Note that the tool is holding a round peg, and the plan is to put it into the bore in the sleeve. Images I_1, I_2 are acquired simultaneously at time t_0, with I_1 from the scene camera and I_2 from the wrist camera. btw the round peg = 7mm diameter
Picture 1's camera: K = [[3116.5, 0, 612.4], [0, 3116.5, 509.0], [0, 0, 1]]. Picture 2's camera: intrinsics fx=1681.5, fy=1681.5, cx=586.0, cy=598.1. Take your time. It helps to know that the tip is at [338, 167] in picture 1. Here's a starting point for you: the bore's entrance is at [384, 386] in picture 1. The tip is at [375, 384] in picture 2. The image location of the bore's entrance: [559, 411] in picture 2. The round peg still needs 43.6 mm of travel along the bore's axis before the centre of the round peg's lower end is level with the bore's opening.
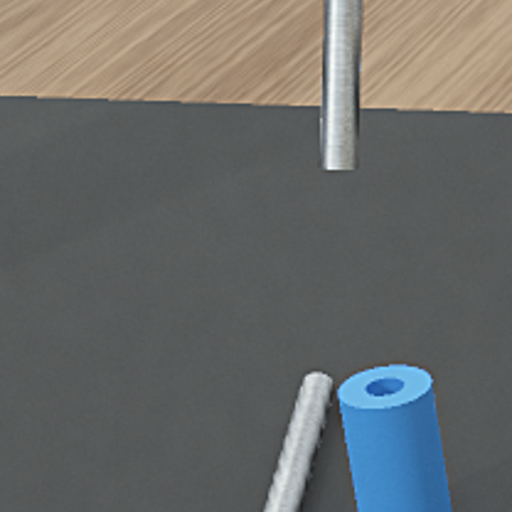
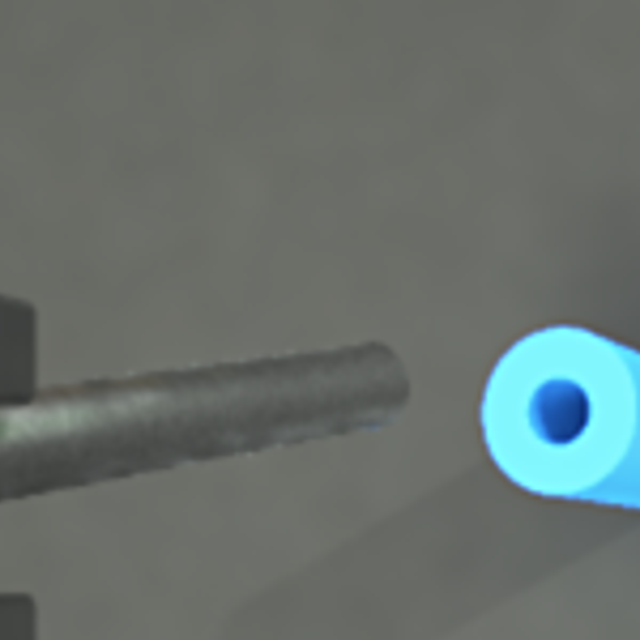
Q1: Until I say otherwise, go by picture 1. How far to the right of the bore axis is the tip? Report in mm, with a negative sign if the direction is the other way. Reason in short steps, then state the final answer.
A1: Tip at [338, 167], bore at [384, 386]
Gap along the axis ≈ 43.6 mm
Pushed straight in, it lands at [374, 383]
Its miss has a component of 9.9 px left
Scale that way ≈ 5.38 px/mm
Offset = 9.9 / 5.38 = 1.8 mm
Answer: -1.8
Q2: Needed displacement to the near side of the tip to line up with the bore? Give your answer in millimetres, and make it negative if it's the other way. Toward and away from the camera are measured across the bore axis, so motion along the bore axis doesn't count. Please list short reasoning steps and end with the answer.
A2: Picture 1: tip at [338, 167], bore at [384, 386]
Picture 2: tip at [375, 384], bore at [559, 411]
Let g be the gap along the axis, d the offset away from picture 1's camera, and s the offset to the right in picture 1
s ≈ -1.9 mm
In picture 1 it looks 40.3 mm out along the axis: 0.9 g + 0.43 d = 40.3
In picture 2 it looks 1.8 mm across the axis (down is positive): 0.97 d + 0.23 s = 1.8
Solving: g = 43.7 mm, d = 2.3 mm
Answer: 2.3
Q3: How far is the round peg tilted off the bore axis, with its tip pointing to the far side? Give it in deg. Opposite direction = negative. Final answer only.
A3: -13
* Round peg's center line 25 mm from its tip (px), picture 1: [343, 27]
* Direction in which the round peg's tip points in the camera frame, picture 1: [-0.05, 0.97, 0.25]
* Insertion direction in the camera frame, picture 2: [0.37, 0.00, 0.93]
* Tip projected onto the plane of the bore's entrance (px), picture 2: [574, 433]
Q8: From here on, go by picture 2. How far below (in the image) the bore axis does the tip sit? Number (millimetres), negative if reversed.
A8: 1.8
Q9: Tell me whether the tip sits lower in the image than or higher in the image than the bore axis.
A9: Lower
